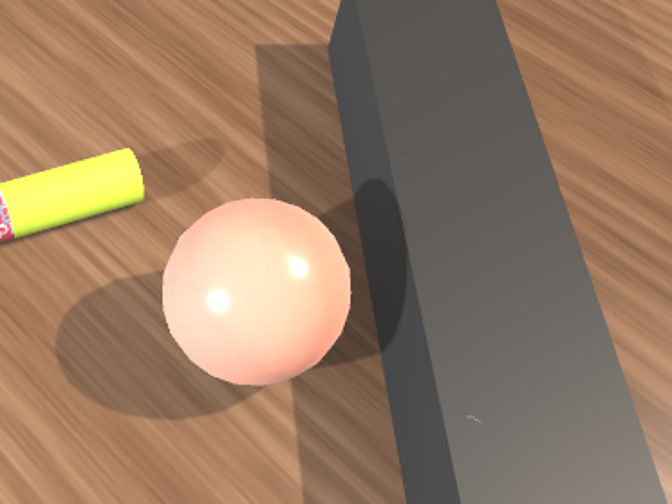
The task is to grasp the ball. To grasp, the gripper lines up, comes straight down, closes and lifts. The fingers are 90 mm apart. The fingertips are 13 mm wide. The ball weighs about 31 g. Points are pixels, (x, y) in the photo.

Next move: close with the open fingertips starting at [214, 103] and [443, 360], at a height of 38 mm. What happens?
It slips out as the fingers close.
